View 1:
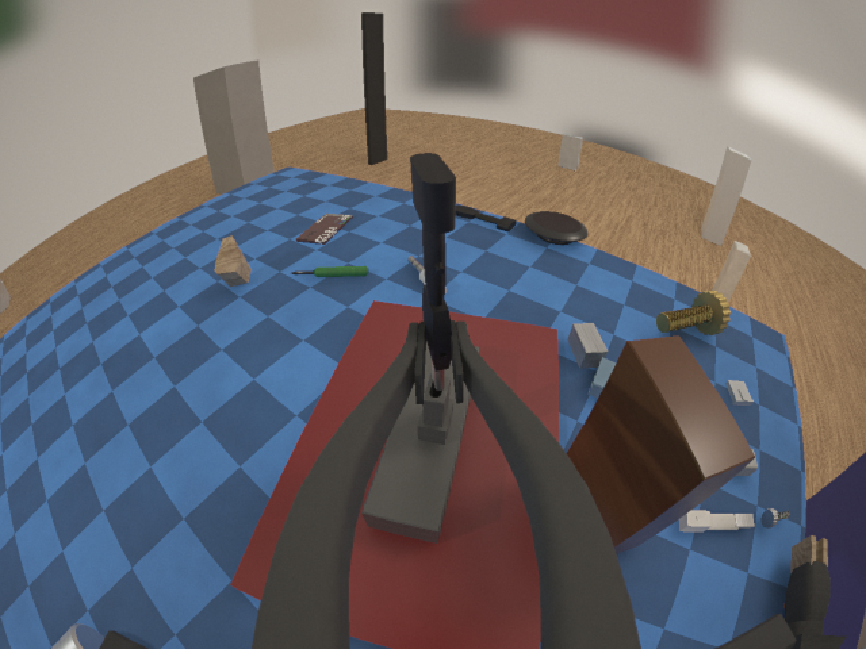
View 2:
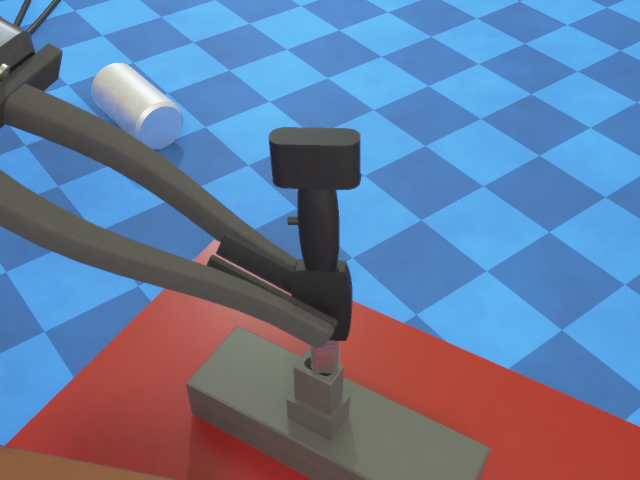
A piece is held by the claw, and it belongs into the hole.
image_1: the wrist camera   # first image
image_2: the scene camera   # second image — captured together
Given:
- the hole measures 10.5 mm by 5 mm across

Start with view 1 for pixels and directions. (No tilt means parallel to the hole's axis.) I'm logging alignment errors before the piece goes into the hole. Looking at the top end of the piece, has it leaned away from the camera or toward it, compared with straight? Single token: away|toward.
toward
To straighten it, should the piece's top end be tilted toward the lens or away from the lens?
Away from the lens, 3.5 degrees.
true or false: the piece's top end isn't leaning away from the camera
true
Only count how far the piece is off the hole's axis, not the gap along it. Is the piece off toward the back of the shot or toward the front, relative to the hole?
Toward the back
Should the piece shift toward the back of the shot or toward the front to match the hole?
Toward the front
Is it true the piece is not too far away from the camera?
No
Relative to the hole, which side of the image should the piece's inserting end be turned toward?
Left
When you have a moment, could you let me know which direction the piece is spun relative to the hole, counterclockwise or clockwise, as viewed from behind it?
Counterclockwise
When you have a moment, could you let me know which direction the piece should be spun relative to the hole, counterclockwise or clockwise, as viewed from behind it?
Clockwise
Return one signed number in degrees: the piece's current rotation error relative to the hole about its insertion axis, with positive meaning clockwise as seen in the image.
-25.4
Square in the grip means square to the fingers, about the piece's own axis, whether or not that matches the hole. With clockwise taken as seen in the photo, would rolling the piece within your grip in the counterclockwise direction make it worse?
Yes
